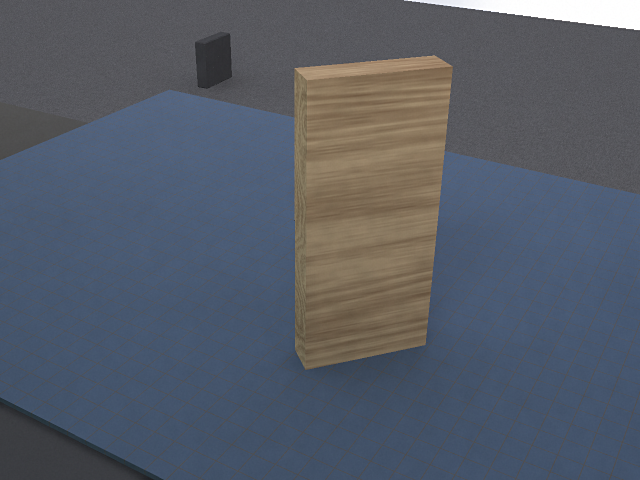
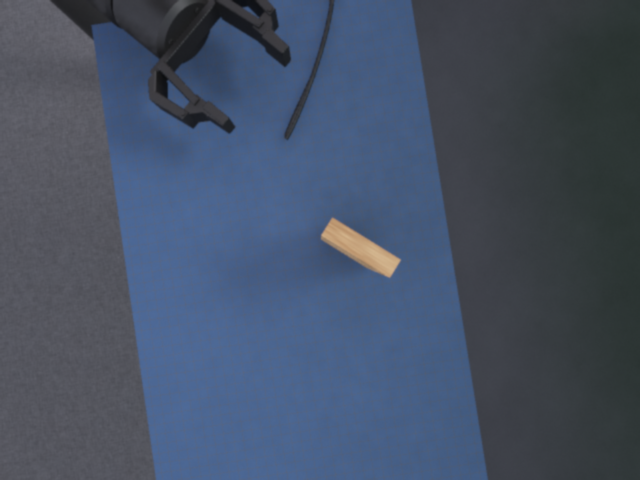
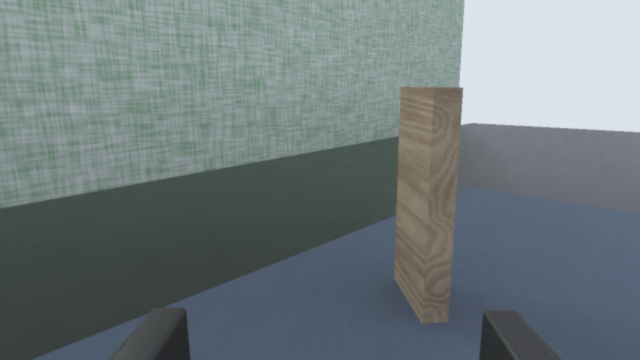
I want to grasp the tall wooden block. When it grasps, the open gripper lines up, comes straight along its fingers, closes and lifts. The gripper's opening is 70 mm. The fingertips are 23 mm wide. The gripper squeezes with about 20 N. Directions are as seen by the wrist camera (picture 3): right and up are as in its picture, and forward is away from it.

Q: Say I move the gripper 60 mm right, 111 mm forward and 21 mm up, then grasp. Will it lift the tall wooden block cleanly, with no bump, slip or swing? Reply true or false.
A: false

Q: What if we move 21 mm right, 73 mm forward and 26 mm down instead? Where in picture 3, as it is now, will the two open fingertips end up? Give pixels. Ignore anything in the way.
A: (293, 346) and (462, 347)
